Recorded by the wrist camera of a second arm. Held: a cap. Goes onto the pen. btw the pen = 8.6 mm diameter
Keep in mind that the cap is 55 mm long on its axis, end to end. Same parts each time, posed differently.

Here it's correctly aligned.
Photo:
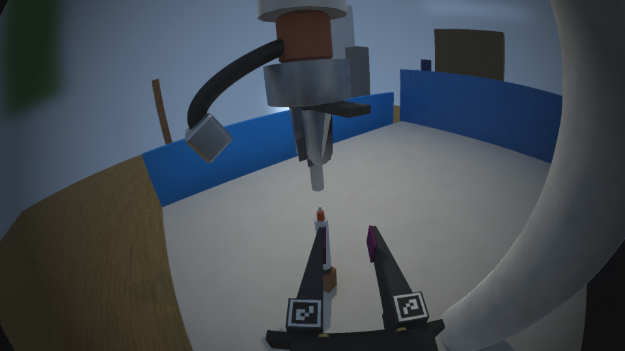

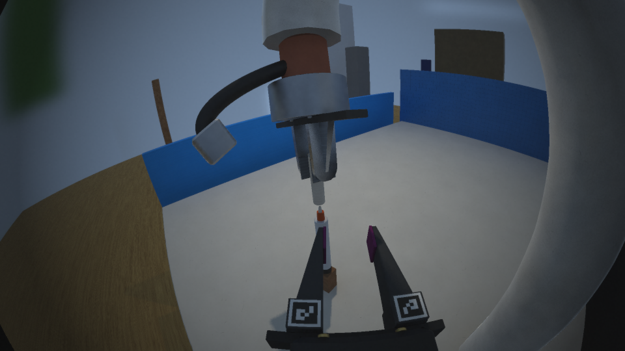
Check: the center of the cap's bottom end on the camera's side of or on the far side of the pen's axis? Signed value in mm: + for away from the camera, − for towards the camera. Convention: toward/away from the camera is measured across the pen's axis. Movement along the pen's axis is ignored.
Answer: -0.1
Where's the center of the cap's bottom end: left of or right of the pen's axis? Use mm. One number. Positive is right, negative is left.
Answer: -0.2
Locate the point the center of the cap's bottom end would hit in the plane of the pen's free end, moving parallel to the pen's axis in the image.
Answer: (319,206)

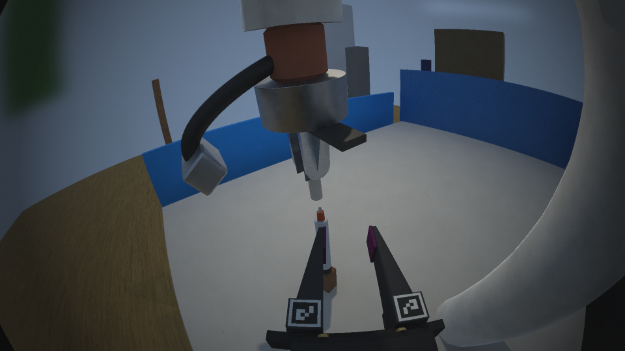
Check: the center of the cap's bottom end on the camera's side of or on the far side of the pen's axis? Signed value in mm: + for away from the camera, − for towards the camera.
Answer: 0.7
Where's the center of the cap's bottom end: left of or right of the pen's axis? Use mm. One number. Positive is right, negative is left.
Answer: -2.1
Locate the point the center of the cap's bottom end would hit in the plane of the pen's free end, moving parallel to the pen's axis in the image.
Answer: (317,206)

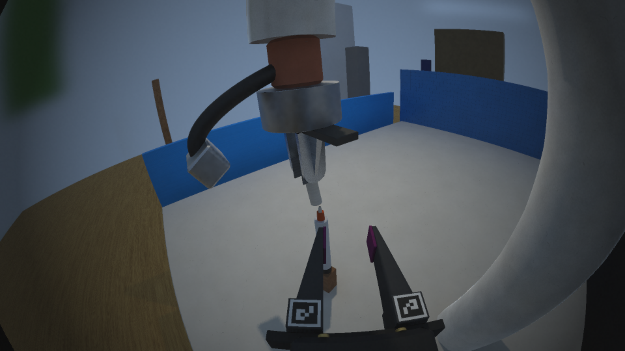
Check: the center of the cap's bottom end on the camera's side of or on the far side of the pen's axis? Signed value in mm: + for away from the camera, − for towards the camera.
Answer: 3.0
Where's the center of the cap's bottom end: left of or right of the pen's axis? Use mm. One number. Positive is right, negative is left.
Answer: -3.0
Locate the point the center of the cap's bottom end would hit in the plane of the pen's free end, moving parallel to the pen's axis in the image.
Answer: (316,205)

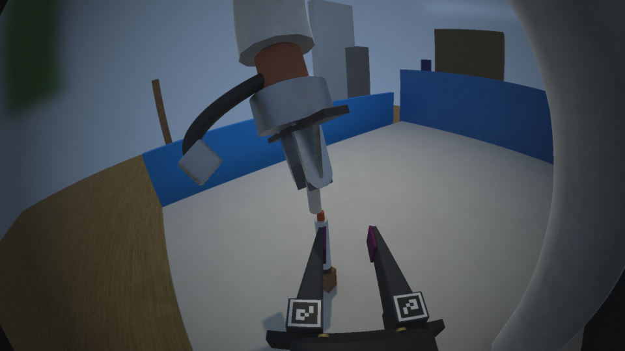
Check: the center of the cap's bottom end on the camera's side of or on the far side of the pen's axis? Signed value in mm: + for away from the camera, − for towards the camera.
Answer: -9.0
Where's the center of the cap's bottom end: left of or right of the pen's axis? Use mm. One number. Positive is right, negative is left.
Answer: -4.7
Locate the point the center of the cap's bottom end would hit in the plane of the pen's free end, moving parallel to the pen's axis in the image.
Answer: (315,212)

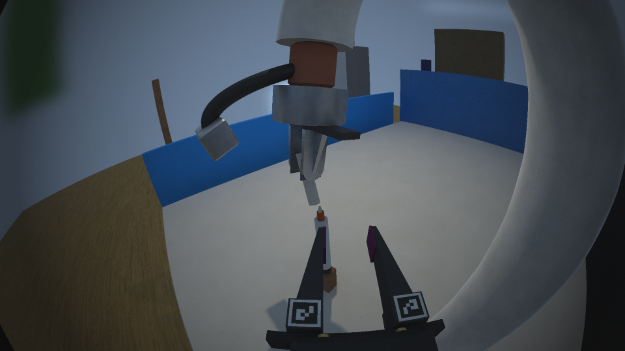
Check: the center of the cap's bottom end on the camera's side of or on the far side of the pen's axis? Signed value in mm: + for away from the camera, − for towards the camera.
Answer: 3.3
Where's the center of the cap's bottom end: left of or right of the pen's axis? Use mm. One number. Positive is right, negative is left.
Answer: -5.0
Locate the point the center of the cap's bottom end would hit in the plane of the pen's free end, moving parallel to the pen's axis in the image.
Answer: (314,205)

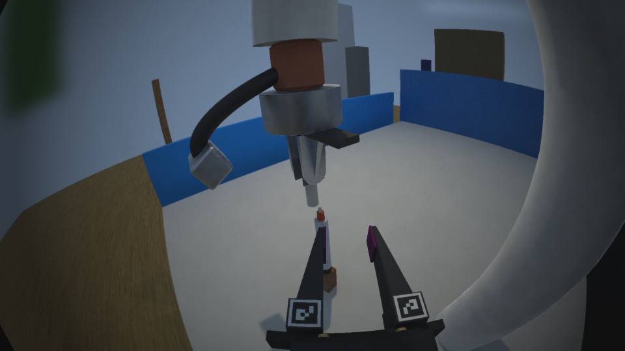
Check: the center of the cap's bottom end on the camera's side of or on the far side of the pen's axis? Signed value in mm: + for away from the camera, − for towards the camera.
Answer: 6.0
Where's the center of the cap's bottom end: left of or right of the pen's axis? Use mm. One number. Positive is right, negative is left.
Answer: -6.8
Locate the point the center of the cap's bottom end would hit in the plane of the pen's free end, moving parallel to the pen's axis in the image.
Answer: (313,204)

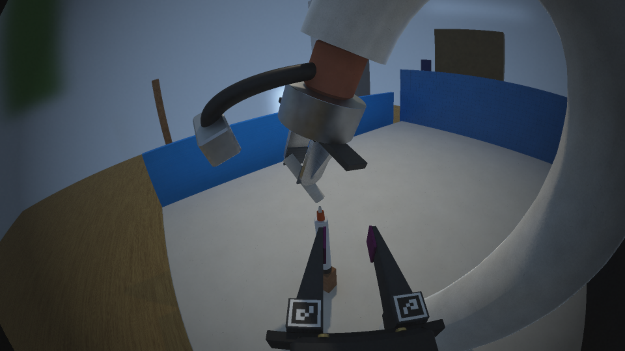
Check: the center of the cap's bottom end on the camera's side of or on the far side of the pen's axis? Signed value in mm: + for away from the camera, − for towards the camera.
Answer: 3.4
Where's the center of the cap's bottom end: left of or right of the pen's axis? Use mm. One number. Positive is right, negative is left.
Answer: 1.1
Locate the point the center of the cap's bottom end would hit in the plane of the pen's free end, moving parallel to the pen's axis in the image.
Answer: (320,204)
